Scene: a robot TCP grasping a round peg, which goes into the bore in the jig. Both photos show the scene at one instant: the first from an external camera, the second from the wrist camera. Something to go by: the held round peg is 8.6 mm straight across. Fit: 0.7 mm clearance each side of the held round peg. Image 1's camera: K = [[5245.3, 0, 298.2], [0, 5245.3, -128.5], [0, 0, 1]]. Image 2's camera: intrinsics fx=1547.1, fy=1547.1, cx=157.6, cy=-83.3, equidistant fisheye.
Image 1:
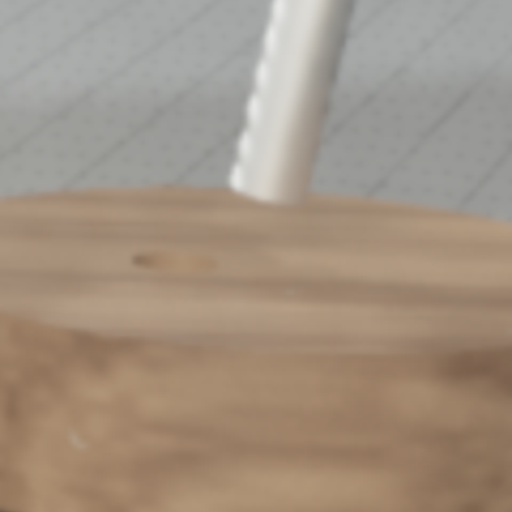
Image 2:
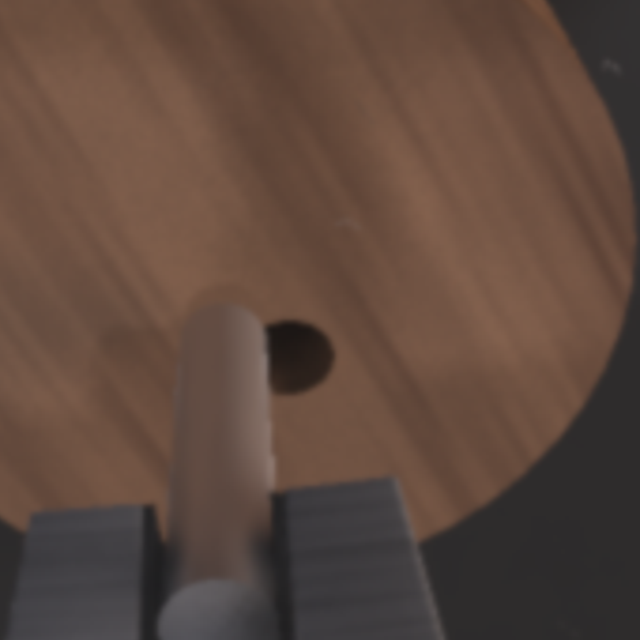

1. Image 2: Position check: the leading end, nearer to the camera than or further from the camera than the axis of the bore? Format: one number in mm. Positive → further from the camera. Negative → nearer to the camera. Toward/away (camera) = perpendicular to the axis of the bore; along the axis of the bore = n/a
-8.2

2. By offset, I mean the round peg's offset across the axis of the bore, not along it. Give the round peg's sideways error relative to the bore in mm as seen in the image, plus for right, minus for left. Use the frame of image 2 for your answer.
-6.6 mm

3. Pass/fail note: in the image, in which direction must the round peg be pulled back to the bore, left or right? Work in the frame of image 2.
Right

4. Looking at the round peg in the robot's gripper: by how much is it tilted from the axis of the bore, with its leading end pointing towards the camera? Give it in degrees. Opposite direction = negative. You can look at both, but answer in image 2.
-11
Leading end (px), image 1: (268, 191)
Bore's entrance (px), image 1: (176, 262)
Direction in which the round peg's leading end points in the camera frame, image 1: [-0.23, 0.95, 0.19]
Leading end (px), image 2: (222, 342)
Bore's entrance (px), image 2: (288, 358)
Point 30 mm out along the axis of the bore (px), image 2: (305, 546)
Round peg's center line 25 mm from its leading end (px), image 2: (221, 461)
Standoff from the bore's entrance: 7.9 mm
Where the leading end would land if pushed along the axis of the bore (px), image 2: (221, 299)
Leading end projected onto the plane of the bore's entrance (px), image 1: (264, 260)

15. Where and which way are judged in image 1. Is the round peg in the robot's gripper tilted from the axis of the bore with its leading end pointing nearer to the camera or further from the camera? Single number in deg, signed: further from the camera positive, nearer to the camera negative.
3

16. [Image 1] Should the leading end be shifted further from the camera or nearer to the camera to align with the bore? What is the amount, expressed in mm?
3.7 mm nearer

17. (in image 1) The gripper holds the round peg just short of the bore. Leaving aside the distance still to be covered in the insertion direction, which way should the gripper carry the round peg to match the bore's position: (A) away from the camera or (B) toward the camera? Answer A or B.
B
